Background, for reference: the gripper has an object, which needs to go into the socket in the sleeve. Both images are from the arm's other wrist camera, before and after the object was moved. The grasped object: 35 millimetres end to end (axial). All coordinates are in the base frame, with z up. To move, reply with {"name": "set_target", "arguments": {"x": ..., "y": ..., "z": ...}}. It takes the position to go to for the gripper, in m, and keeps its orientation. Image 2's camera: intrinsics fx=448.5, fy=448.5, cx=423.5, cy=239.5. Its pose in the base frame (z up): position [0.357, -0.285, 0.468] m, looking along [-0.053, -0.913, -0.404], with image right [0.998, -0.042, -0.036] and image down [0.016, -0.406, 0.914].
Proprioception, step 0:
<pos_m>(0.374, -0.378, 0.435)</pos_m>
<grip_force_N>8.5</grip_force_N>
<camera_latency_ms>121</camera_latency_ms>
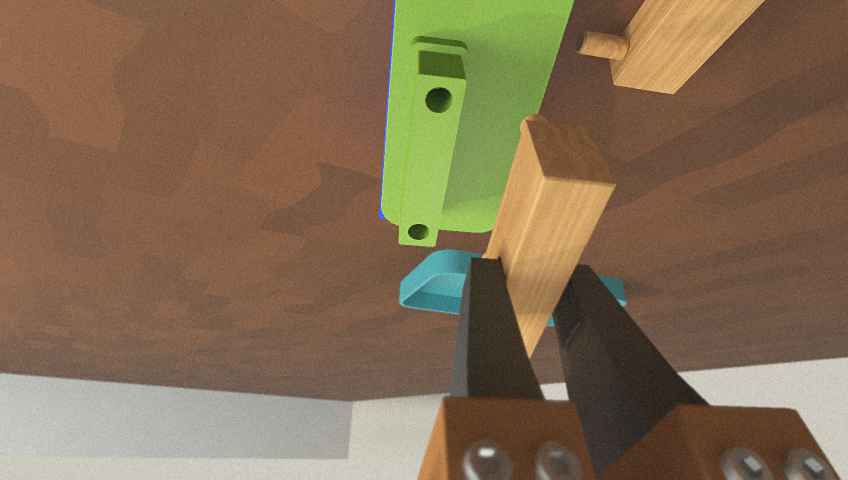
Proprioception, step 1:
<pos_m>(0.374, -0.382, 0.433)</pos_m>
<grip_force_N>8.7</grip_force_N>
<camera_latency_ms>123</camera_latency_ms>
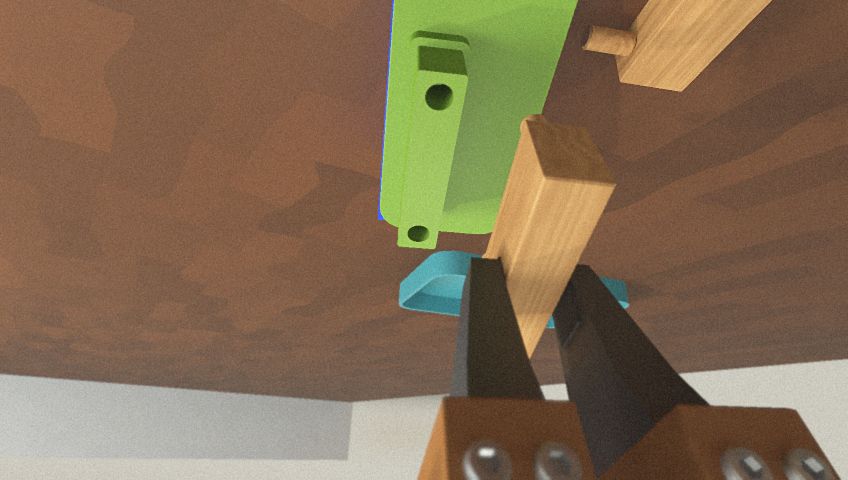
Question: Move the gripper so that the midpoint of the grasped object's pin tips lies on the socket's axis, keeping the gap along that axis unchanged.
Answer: {"name": "set_target", "arguments": {"x": 0.352, "y": -0.376, "z": 0.432}}
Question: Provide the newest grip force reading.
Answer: 8.7 N
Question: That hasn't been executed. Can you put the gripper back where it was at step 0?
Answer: {"name": "set_target", "arguments": {"x": 0.374, "y": -0.378, "z": 0.435}}
